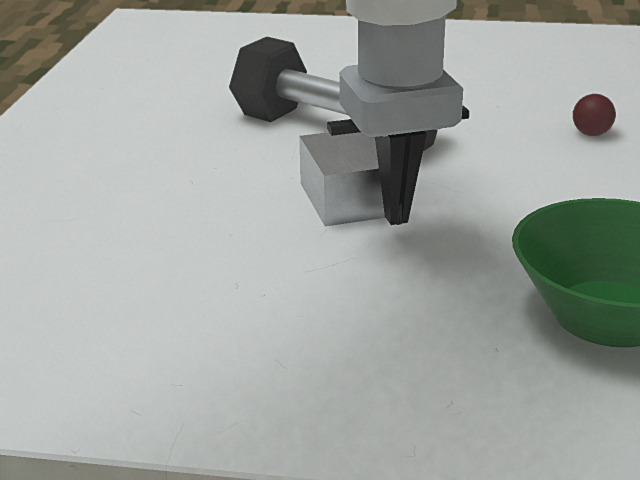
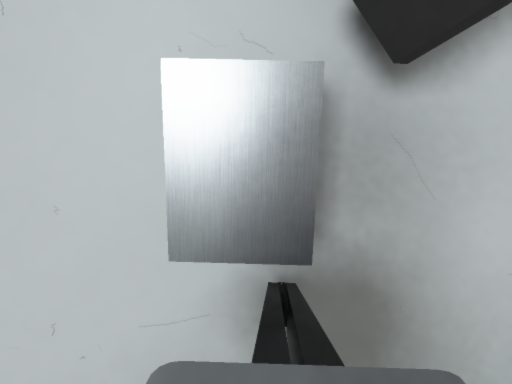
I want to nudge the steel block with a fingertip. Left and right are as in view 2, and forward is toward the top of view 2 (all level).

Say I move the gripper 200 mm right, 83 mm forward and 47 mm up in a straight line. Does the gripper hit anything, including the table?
No.
